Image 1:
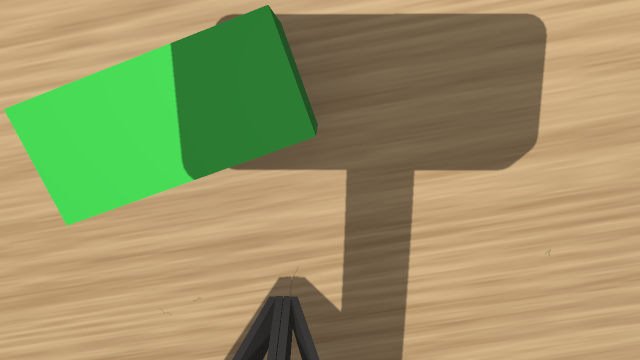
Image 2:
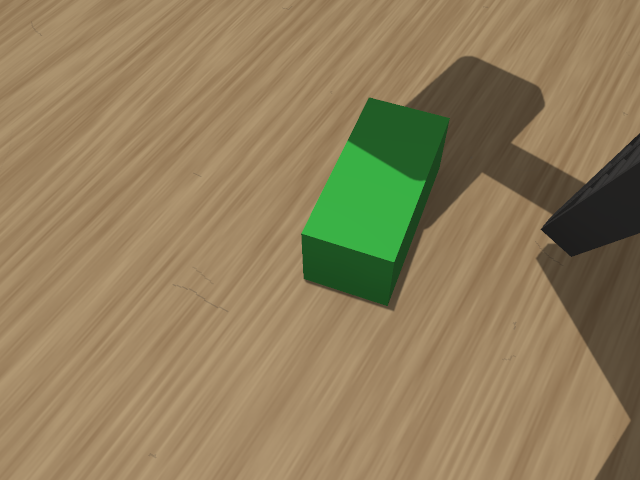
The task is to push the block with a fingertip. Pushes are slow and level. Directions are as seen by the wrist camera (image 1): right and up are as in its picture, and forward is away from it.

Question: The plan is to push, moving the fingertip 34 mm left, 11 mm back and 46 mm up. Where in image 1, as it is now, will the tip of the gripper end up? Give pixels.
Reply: (133, 127)

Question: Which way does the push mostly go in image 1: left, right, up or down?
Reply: up

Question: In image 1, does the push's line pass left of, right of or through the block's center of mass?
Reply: Left of it

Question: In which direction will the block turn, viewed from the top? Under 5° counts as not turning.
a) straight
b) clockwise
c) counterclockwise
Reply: b

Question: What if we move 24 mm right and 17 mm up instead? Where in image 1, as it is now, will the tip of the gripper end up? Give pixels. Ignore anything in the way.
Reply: (379, 245)
